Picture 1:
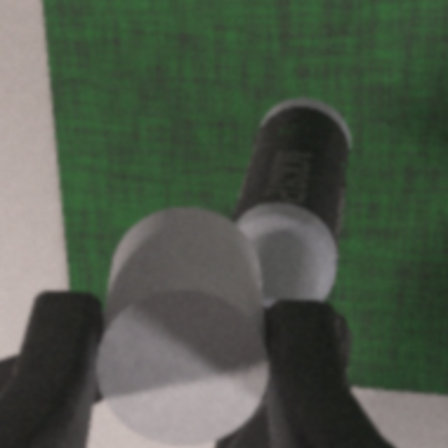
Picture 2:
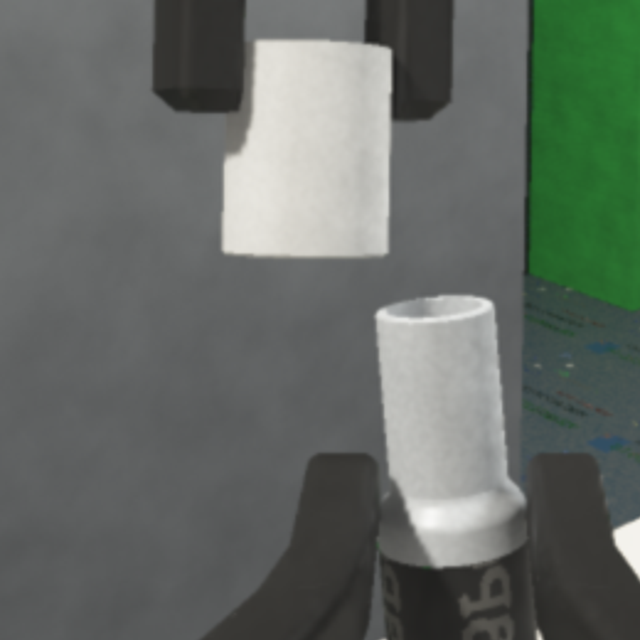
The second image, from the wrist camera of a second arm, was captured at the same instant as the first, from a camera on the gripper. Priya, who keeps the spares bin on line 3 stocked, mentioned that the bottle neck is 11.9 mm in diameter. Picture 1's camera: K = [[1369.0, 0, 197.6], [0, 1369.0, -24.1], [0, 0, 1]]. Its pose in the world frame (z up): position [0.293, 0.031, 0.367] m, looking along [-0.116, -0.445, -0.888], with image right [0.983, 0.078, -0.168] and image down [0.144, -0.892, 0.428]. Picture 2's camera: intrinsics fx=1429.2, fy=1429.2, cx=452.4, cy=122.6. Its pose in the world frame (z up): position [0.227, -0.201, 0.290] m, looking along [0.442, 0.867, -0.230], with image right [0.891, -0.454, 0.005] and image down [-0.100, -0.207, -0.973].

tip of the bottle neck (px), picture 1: (262,343)
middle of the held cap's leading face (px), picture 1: (185,275)
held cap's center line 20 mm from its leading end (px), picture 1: (182,361)
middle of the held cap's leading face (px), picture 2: (305,254)
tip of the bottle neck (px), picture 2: (434,307)
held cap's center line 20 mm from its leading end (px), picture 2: (309,62)
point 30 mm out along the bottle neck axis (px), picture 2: (409,9)
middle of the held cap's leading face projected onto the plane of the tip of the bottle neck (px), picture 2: (310,309)
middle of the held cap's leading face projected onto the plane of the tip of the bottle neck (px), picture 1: (193,253)

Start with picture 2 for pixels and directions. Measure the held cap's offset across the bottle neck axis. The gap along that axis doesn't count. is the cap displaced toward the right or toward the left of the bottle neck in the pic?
toward the left

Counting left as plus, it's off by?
13 mm

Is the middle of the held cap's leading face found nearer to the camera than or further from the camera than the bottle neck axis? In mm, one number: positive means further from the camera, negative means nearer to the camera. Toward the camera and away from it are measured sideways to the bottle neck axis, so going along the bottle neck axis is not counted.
6

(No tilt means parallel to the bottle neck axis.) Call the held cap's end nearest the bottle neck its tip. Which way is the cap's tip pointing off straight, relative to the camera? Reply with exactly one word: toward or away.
toward

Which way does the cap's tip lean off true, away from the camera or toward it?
Toward

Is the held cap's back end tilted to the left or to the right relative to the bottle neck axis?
right

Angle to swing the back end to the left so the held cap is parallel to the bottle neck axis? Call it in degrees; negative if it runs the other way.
6.1

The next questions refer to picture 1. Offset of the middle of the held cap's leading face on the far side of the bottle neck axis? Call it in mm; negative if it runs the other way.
-9
